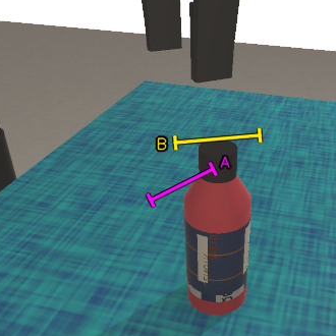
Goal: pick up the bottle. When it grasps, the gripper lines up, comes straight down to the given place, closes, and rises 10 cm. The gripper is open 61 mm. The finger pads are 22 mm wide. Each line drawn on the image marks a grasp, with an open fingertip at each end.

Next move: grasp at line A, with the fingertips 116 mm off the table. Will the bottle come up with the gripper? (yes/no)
no
